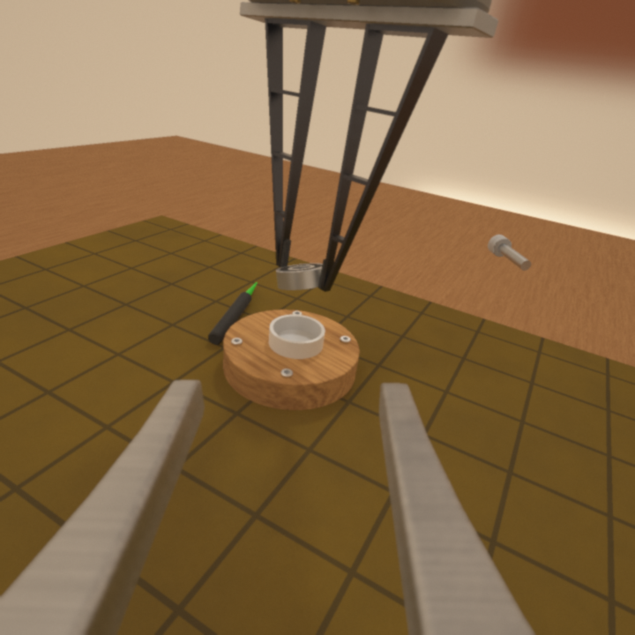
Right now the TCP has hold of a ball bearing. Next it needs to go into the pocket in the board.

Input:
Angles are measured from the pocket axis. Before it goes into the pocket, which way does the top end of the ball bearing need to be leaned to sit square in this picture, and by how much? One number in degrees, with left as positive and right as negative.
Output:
-12°
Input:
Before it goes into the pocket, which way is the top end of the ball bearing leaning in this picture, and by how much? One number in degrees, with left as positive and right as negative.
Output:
12°
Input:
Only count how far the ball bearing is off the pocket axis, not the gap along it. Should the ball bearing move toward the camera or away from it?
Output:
away
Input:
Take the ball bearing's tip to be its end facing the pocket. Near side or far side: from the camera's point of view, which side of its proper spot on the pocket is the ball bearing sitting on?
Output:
Near side
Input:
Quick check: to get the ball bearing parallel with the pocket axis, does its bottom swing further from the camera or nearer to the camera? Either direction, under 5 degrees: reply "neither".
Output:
Further
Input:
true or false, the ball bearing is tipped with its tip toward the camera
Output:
true
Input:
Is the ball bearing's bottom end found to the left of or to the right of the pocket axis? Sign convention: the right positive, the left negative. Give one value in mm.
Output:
0.7
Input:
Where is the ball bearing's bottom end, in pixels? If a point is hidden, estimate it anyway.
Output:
(303, 284)
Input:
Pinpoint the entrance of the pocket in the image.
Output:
(297, 328)
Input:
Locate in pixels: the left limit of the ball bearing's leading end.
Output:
(277, 287)
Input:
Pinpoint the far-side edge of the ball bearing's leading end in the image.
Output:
(304, 280)
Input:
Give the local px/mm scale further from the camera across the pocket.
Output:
0.9
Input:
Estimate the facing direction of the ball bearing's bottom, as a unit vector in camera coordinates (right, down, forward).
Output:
[0.10, 0.96, 0.25]
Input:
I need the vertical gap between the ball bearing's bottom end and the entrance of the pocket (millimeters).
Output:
30.6 mm
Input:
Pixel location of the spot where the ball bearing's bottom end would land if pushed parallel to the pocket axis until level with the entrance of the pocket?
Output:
(298, 331)
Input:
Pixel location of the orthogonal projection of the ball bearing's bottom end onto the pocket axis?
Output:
(302, 281)
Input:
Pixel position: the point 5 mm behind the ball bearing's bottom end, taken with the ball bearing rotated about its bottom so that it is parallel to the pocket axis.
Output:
(303, 276)
